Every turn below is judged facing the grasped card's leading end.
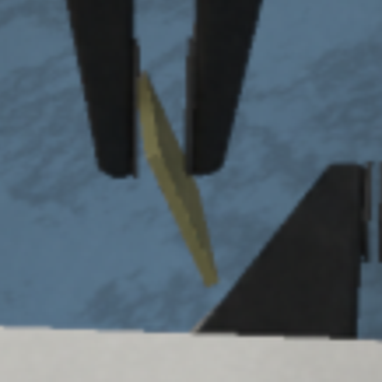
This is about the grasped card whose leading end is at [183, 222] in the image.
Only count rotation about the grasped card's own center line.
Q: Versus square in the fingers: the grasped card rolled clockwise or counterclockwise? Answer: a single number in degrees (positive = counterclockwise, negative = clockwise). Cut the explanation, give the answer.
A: 23
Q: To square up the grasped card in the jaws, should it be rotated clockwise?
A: yes
